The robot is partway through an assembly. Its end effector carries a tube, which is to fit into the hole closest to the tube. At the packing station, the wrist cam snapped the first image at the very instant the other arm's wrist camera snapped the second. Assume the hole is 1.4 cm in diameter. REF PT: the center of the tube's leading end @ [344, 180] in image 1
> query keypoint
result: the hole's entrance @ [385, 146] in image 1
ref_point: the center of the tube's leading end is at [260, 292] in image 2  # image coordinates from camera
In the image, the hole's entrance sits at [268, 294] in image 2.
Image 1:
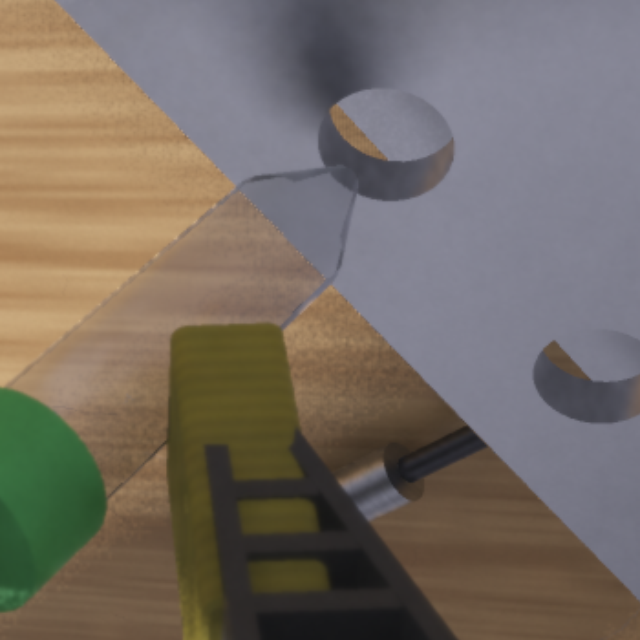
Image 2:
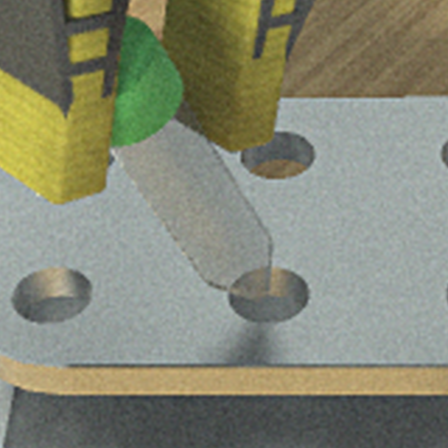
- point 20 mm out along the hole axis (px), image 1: [355, 268]
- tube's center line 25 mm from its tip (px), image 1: [211, 301]
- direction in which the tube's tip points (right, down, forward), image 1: [0.59, -0.55, 0.60]
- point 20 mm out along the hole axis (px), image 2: [263, 207]
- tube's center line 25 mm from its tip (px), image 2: [205, 210]
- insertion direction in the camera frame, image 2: [0.03, 0.73, 0.69]
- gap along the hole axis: 4.2 mm
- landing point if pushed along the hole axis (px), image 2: [261, 310]
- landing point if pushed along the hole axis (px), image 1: [350, 156]
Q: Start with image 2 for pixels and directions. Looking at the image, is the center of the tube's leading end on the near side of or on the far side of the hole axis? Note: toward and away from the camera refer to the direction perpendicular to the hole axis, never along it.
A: near side
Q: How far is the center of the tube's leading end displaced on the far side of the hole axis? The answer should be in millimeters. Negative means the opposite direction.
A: -3.7
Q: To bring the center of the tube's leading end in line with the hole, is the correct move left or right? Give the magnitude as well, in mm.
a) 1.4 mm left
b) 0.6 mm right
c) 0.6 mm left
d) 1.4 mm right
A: d
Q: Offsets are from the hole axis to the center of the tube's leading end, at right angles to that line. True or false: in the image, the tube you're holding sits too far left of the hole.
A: True
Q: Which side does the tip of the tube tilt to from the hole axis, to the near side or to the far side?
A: far side
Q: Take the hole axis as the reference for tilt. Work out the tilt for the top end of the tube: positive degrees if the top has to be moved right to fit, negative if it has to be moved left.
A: +18.3°
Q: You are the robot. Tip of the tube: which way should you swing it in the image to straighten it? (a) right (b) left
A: b
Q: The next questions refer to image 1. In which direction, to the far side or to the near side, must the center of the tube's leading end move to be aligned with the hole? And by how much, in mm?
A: 2.2 mm to the near side
